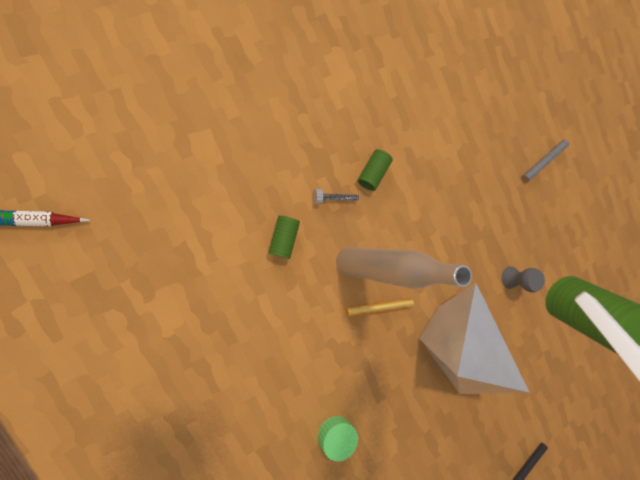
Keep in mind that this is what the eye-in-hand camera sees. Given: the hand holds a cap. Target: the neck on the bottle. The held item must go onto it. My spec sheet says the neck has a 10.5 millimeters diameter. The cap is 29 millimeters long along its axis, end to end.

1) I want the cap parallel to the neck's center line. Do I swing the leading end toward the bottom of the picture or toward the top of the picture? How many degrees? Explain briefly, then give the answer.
Leading end at (564, 296)
20 mm back along its center line: (613, 321)
If it were straight, that would be at (622, 305)
The difference has a component of 17.4 px toward the bottom of the picture
At about 3.13 px/mm, that's 17.4 / 3.13 = 5.6 mm
Its tail end leans asin(5.6 / 20) = 16° that way, so its leading end points toward the top of the picture
So: 16° down
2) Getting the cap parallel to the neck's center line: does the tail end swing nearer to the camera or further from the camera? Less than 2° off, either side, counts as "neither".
Further
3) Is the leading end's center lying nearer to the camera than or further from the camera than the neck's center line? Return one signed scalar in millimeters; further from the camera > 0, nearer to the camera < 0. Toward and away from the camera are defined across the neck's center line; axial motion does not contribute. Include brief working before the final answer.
Leading end at (564, 296), neck at (463, 276)
Gap along the axis ≈ 46.5 mm
Pushed straight on, it lands at (475, 283)
Its miss has a component of 12.4 px further from the camera
Scale that way ≈ 1.69 px/mm
Offset = 12.4 / 1.69 = 7.3 mm
So: 7.3
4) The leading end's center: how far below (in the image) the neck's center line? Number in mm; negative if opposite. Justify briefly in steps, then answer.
Leading end at (564, 296), neck at (463, 276)
Gap along the axis ≈ 46.5 mm
Pushed straight on, it lands at (475, 283)
Its miss has a component of 5.5 px toward the bottom of the picture
Scale that way ≈ 2.09 px/mm
Offset = 5.5 / 2.09 = 2.6 mm
So: 2.6
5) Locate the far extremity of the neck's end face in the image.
(472, 277)
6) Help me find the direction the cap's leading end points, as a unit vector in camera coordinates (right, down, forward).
[-0.19, -0.26, 0.95]
